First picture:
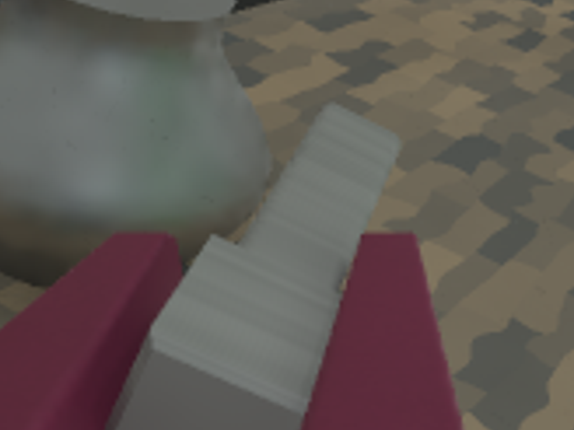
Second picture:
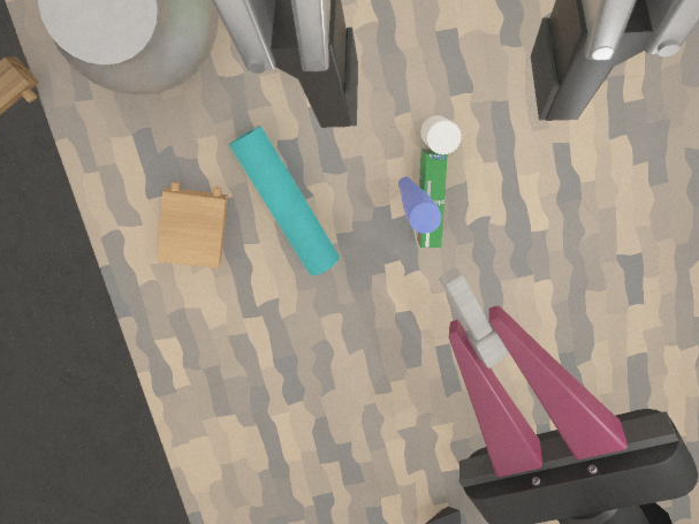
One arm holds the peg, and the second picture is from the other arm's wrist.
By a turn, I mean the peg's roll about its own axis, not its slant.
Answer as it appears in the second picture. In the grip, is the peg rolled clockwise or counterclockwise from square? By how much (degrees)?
Counterclockwise, 28°
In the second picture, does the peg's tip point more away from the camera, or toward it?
Toward
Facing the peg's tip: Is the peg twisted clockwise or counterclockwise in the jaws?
Counterclockwise
